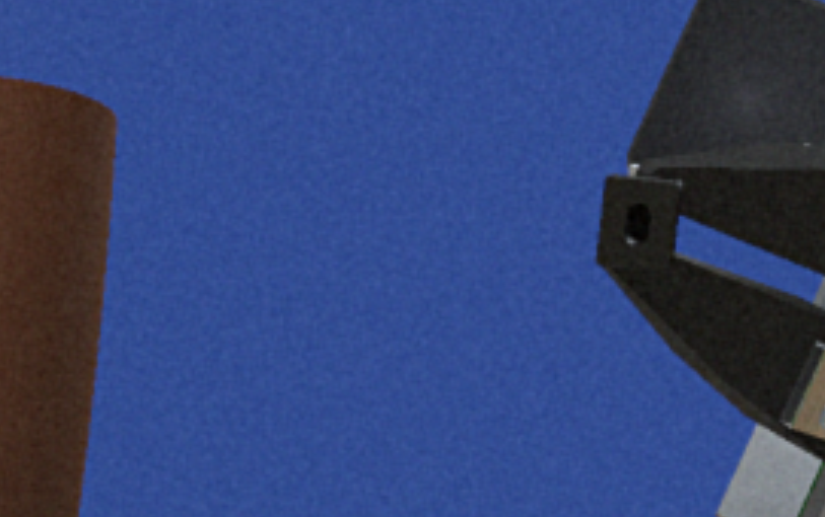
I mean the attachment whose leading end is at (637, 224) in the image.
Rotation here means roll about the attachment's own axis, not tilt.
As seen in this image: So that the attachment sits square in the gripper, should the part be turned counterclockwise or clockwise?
Clockwise
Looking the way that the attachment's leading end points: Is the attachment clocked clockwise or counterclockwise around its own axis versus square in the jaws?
Clockwise
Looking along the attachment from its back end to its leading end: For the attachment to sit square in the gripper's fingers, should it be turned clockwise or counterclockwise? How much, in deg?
18.0° counterclockwise
